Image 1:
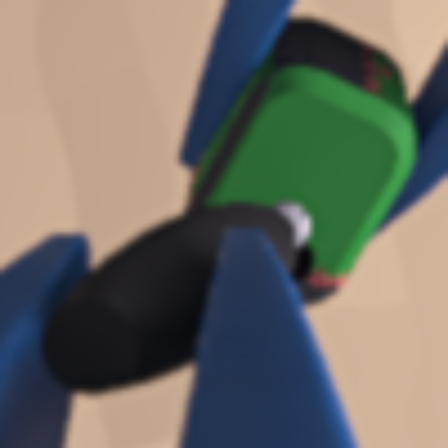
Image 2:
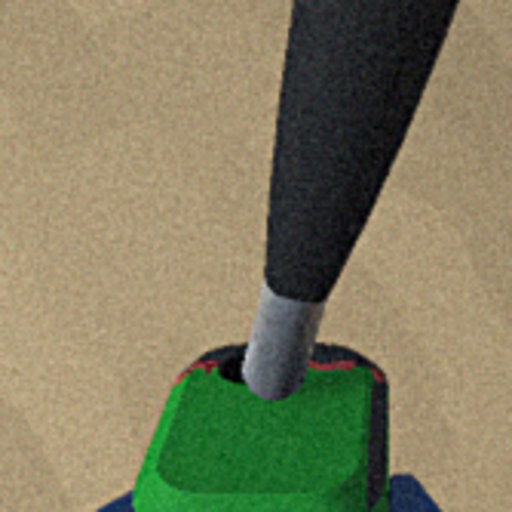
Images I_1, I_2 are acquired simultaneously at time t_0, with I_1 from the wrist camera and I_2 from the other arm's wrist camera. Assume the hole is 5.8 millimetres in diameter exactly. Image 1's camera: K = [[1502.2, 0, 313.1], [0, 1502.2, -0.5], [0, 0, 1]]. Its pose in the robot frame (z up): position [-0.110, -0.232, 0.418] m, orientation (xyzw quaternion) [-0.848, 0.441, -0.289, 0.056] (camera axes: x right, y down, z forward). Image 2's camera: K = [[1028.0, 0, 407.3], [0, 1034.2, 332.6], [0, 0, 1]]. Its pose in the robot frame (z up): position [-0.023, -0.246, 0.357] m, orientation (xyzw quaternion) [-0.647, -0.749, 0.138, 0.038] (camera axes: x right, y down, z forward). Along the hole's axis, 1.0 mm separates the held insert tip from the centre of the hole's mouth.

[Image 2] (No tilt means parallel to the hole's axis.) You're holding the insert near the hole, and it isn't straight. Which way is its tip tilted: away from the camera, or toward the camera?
away
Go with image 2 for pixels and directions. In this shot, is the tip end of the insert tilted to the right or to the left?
It's tilted to the left.
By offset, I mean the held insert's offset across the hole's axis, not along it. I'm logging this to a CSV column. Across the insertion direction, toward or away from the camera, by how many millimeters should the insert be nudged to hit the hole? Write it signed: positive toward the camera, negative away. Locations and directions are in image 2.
-4.6
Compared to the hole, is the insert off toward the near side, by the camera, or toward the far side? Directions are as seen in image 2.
Toward the near side, 4.6 mm.
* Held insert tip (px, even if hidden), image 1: (285, 225)
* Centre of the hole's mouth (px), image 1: (288, 260)
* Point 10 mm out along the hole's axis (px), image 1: (286, 304)
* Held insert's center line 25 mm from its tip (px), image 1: (252, 246)
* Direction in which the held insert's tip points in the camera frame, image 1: [0.11, 0.07, 0.99]
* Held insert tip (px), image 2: (271, 381)
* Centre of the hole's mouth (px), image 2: (251, 367)
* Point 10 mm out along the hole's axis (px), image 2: (242, 268)
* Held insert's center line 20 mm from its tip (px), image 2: (317, 209)
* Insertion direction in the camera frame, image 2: [0.00, 0.88, 0.47]
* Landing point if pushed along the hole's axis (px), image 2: (271, 391)
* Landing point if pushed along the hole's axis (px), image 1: (286, 221)
